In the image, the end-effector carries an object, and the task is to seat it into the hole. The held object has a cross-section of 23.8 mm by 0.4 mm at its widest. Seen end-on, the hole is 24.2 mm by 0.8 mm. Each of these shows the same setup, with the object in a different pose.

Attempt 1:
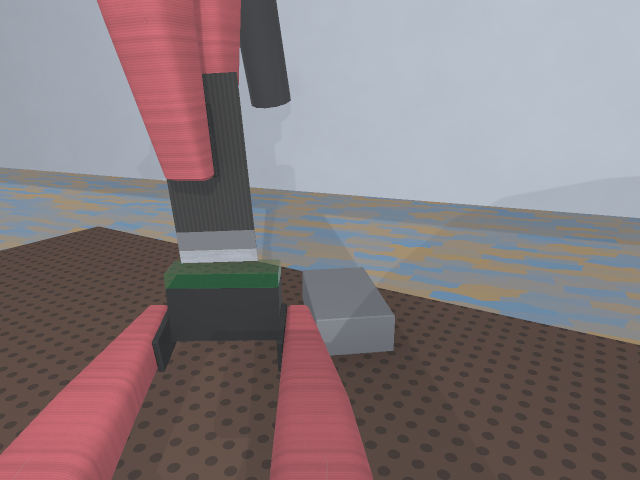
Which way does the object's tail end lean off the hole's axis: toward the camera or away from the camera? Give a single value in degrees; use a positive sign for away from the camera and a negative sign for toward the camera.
-1
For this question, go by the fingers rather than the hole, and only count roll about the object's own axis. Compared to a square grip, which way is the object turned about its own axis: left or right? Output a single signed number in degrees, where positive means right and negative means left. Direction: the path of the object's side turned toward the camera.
13
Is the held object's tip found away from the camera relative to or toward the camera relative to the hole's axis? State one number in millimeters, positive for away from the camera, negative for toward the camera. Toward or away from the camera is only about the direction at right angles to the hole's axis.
-4.3
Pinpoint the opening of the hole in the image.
(224, 266)
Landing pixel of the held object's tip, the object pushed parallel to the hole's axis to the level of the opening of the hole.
(220, 271)
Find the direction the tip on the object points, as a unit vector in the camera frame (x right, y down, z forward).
[0.05, 0.94, 0.35]
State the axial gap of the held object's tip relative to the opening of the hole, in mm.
3.3 mm

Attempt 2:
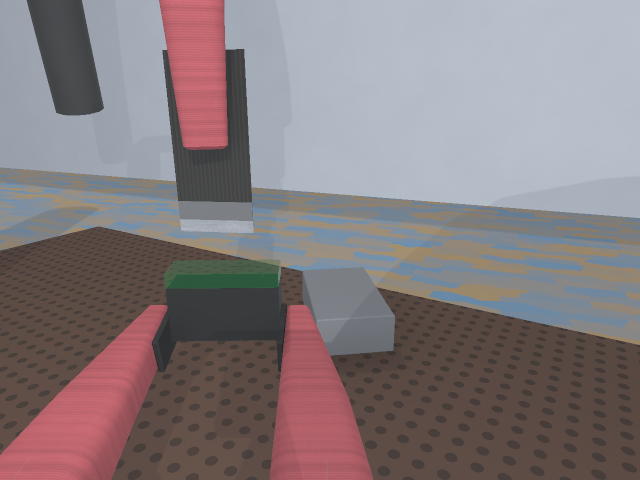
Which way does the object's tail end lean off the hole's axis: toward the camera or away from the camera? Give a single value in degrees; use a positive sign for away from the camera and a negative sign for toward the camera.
0
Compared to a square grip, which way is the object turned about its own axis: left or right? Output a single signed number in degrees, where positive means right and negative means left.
-17
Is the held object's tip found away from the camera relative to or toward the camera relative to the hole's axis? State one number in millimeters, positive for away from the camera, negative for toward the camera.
5.0
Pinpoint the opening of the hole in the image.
(224, 266)
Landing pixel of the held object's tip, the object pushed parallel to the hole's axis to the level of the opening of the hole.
(219, 261)
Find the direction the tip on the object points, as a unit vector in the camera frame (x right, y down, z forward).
[0.00, 0.95, 0.32]
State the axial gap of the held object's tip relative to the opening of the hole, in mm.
10.0 mm

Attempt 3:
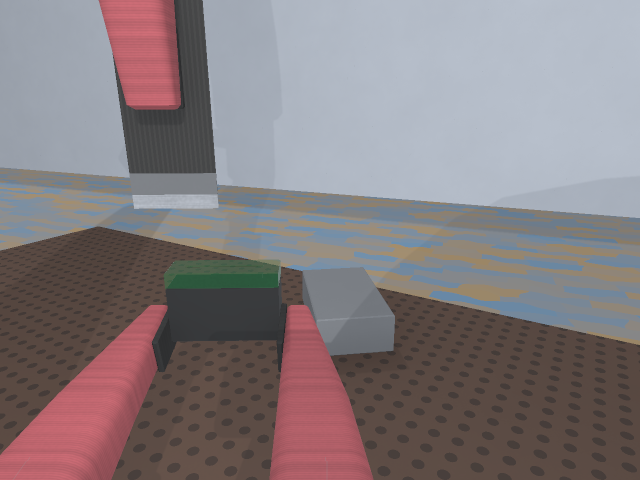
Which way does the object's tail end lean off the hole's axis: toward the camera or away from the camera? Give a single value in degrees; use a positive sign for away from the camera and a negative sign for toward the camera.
0
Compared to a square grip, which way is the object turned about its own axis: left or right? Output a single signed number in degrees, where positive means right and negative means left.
0
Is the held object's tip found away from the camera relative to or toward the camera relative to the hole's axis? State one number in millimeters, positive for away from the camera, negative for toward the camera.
-6.3
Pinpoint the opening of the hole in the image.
(224, 266)
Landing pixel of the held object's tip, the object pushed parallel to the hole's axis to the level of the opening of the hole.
(184, 278)
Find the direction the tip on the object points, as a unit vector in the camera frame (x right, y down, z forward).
[0.00, 0.95, 0.32]
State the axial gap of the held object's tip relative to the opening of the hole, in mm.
21.6 mm

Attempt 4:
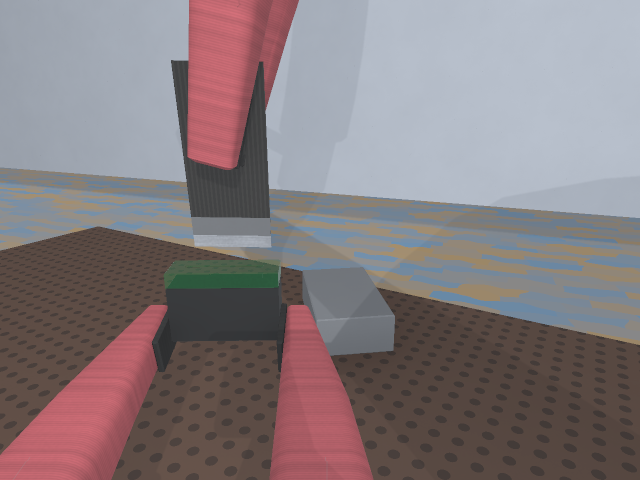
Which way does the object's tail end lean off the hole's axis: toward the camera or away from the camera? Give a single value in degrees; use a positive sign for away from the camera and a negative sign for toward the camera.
-8
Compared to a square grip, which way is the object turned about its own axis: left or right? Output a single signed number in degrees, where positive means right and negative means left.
6
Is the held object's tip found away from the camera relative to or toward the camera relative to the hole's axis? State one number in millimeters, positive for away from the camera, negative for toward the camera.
-1.6
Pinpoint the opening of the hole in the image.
(224, 266)
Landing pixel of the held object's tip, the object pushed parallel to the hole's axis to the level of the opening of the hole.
(234, 267)
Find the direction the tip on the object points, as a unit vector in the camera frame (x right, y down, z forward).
[-0.01, 0.89, 0.45]
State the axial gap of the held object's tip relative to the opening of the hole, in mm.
6.9 mm

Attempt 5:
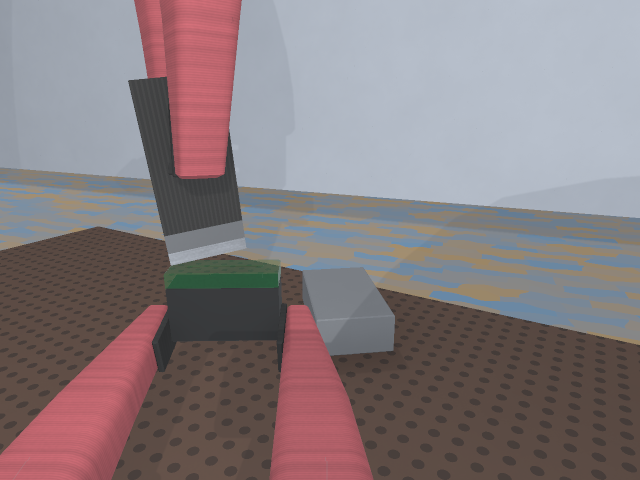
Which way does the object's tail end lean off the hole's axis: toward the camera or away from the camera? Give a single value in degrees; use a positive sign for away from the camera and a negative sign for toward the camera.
-7
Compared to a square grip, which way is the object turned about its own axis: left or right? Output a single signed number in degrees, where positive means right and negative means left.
-10
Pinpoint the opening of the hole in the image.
(224, 266)
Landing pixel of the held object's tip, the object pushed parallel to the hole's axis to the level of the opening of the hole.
(210, 266)
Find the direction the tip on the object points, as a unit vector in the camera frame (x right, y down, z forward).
[0.05, 0.89, 0.44]
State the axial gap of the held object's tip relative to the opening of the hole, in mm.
3.4 mm
